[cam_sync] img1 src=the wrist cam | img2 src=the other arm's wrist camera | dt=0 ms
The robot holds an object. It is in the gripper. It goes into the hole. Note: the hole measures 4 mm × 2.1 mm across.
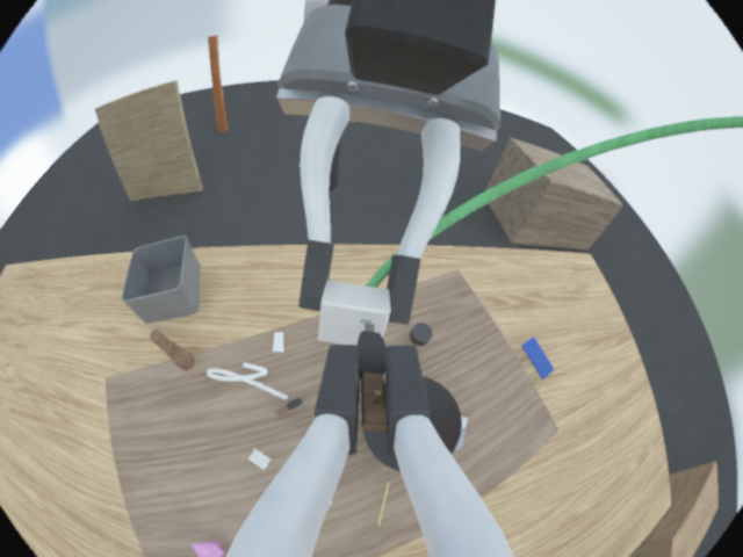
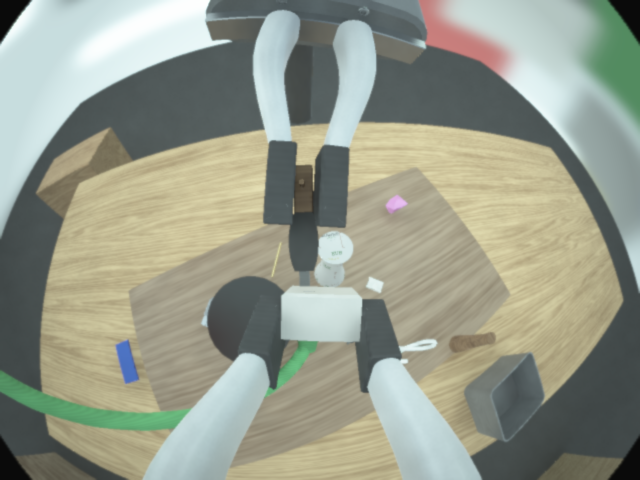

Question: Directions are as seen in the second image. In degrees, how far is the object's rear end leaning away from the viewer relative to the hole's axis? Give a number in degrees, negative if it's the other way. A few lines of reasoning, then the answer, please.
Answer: Tip at (304, 286)
30 mm back along its center line: (303, 200)
If it were straight, that would be at (307, 200)
The difference has a component of 0.1 px away from the viewer
At about 0.66 px/mm, that's 0.1 / 0.66 = 0.2 mm
Its rear end leans asin(0.2 / 30) = 0° that way
Answer: 0
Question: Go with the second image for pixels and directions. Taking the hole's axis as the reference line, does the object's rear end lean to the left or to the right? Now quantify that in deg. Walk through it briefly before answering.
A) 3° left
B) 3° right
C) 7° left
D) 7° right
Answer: Tip at (304, 286)
30 mm back along its center line: (303, 200)
If it were straight, that would be at (307, 200)
The difference has a component of 4.3 px to the left
At about 2.82 px/mm, that's 4.3 / 2.82 = 1.5 mm
Its rear end leans asin(1.5 / 30) = 3° that way, so its tip points to the right
Answer: A
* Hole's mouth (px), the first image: (365, 321)
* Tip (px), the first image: (369, 325)
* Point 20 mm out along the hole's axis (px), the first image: (363, 360)
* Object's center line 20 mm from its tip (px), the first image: (371, 365)
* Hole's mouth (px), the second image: (309, 291)
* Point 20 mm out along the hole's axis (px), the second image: (310, 234)
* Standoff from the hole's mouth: 1.9 mm
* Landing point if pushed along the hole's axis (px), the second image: (304, 291)
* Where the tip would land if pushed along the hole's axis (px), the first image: (369, 321)
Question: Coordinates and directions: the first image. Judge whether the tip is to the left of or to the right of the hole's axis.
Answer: Right
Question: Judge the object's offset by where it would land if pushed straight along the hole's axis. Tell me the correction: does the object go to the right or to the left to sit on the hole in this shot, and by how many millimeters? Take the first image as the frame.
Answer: To the left, 1.5 millimeters
